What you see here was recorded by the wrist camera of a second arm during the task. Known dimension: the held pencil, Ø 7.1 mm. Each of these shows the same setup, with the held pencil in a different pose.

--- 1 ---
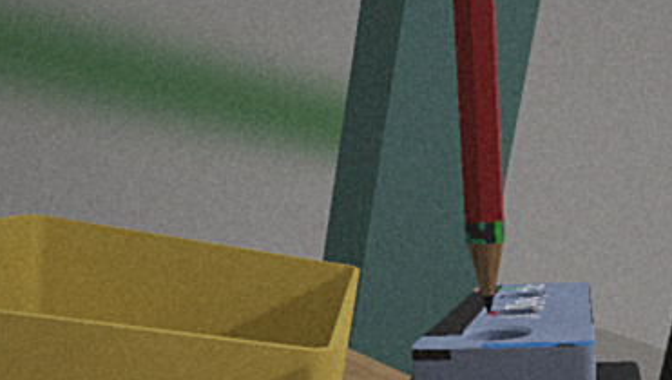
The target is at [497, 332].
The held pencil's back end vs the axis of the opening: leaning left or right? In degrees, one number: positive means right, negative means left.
0
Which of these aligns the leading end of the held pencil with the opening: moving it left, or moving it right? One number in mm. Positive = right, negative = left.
1.2
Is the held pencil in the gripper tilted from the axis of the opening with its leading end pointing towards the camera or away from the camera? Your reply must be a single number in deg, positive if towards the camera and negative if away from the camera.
0
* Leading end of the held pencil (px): [489, 311]
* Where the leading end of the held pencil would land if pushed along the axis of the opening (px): [490, 334]

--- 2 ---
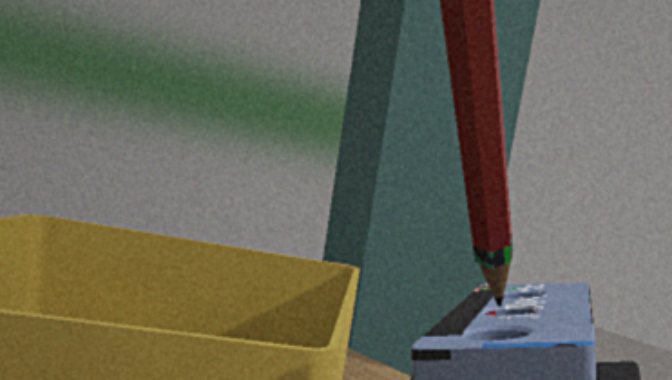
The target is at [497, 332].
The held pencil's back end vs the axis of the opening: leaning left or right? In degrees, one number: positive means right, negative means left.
-3
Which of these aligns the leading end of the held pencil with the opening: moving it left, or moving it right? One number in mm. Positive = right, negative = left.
-0.7
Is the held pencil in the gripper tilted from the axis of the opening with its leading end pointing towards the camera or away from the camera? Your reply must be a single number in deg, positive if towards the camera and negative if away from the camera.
-34
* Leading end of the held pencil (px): [499, 305]
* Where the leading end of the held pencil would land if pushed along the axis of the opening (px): [500, 326]

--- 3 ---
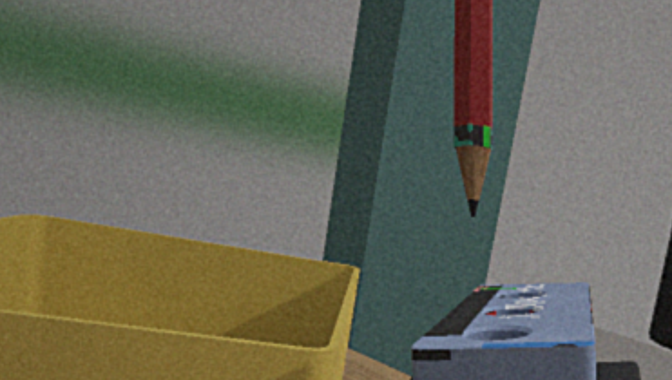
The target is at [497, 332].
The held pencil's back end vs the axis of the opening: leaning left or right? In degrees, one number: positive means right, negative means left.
3
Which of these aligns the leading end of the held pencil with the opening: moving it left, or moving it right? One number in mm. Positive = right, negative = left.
3.2
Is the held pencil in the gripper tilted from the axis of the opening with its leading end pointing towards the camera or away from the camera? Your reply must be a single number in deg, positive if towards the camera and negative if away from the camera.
7
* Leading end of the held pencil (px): [473, 217]
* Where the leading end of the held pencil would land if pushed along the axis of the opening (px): [478, 327]

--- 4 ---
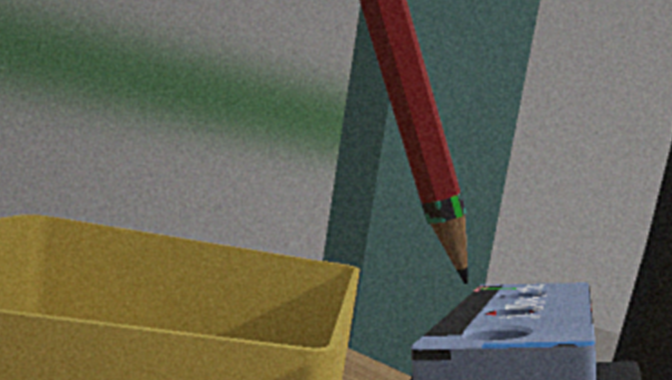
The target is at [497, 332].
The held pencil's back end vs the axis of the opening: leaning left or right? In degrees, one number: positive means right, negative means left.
-12
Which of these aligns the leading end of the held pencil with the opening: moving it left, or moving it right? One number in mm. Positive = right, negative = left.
4.9
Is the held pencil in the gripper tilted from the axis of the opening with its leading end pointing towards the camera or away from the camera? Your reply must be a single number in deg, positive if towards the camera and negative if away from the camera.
-8
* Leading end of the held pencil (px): [466, 283]
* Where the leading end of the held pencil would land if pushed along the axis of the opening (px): [468, 331]

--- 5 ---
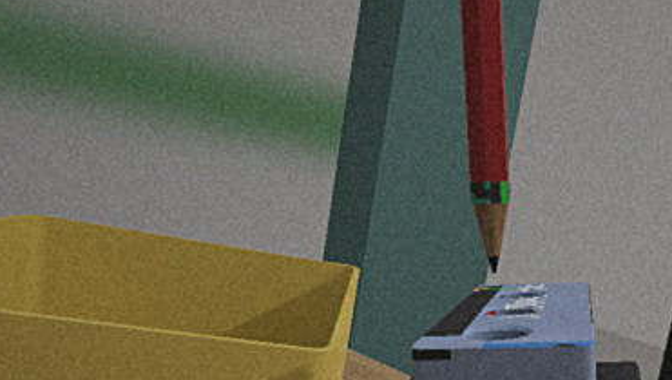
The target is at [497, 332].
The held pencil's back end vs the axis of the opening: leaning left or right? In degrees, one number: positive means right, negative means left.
0
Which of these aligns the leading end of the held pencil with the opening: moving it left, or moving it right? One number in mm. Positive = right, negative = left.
0.0
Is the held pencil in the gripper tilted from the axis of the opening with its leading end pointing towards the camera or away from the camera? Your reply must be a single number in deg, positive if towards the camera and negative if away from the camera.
0
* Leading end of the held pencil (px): [494, 273]
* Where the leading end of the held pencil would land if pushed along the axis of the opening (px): [497, 332]

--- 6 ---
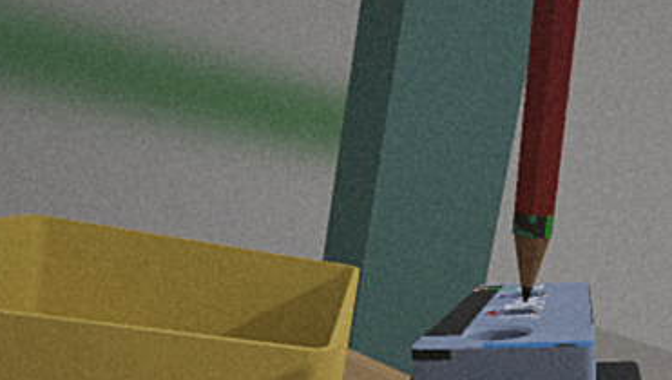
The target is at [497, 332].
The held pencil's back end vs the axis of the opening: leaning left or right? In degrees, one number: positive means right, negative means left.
7
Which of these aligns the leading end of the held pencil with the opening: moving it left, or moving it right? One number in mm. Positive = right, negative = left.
-5.0
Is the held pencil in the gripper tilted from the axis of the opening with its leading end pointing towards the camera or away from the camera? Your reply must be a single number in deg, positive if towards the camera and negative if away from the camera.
-13
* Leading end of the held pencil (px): [525, 301]
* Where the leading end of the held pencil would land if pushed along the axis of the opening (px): [526, 339]

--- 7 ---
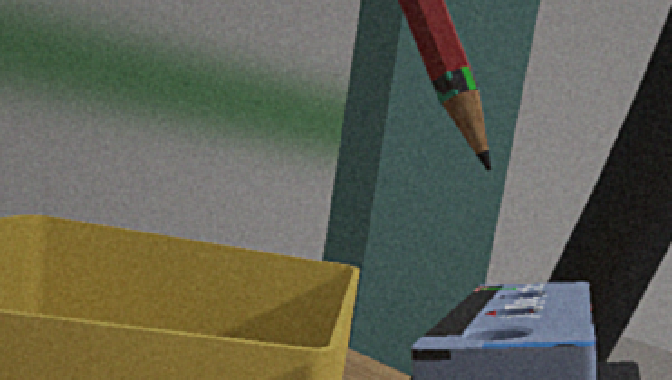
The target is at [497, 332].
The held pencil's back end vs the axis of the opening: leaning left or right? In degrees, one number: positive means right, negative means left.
-19
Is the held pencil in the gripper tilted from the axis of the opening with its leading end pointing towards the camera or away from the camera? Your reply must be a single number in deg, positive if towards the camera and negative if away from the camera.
5
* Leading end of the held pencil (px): [489, 170]
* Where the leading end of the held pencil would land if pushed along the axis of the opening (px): [497, 339]
